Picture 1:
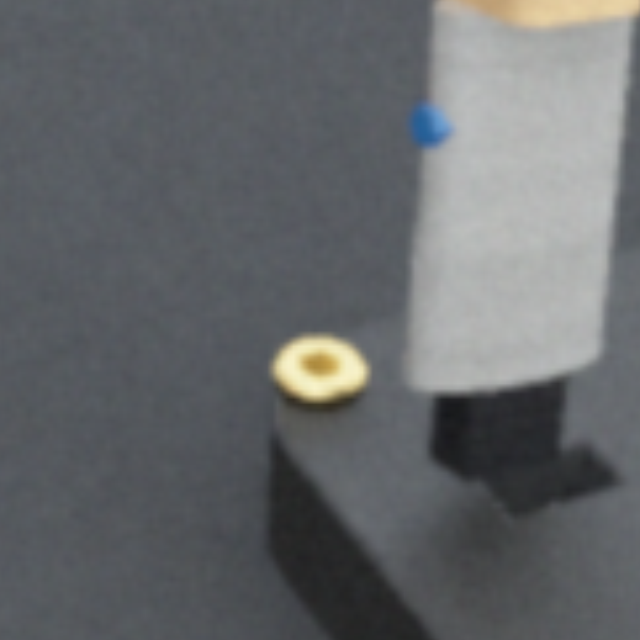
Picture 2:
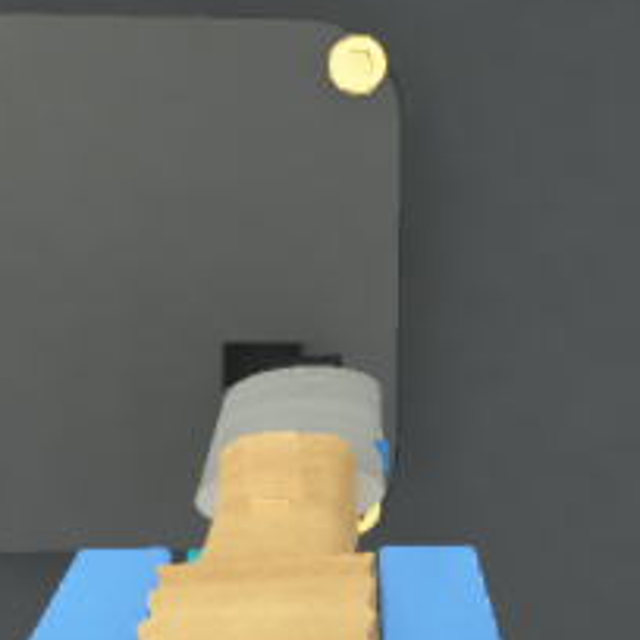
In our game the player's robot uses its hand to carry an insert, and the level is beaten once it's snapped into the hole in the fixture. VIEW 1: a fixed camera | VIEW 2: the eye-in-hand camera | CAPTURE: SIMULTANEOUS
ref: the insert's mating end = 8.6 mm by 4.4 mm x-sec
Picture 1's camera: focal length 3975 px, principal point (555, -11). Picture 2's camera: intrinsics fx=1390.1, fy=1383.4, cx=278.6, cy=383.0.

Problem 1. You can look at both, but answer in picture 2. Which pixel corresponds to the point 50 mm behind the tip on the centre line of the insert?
(280, 569)

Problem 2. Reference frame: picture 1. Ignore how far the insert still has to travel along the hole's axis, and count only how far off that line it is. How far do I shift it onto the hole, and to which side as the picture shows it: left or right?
4.1 mm to the right

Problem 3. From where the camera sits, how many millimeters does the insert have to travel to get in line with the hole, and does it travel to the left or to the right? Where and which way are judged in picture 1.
4.1 mm, to the right

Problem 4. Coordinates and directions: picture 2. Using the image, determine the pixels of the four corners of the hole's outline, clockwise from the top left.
(223, 343), (305, 343), (305, 388), (223, 388)

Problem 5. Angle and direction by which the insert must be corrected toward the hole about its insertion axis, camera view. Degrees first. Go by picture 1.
6° clockwise

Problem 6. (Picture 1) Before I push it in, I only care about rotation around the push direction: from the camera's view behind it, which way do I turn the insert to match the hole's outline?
Clockwise

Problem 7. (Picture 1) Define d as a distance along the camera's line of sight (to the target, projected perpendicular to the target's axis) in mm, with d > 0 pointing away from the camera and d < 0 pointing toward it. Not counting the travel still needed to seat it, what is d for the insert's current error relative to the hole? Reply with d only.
-1.9

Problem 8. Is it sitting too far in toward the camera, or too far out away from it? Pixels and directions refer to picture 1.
Too far in toward the camera

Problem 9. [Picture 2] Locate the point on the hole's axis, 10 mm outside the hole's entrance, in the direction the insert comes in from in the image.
(271, 373)

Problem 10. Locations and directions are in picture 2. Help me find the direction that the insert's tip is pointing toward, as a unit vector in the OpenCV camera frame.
[0.06, -0.32, 0.95]

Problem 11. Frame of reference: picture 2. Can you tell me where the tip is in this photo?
(305, 374)

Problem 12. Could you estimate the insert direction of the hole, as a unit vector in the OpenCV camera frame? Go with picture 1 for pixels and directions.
[-0.09, 0.84, 0.53]

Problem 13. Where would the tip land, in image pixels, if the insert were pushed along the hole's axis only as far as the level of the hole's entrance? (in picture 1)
(491, 488)

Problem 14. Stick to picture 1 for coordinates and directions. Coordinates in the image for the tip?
(493, 461)

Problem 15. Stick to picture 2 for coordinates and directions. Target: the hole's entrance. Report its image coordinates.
(264, 366)

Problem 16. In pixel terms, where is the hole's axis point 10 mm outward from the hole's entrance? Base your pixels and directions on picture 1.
(561, 369)

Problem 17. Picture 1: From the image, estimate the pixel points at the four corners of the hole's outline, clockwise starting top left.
(475, 473), (585, 439), (622, 481), (511, 515)

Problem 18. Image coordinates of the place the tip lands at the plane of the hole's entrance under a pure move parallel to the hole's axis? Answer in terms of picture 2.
(303, 372)

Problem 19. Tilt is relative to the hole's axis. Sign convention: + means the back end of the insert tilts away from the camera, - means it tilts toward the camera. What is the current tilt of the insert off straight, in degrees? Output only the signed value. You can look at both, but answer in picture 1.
+16

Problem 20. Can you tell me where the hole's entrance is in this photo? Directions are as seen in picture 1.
(548, 477)
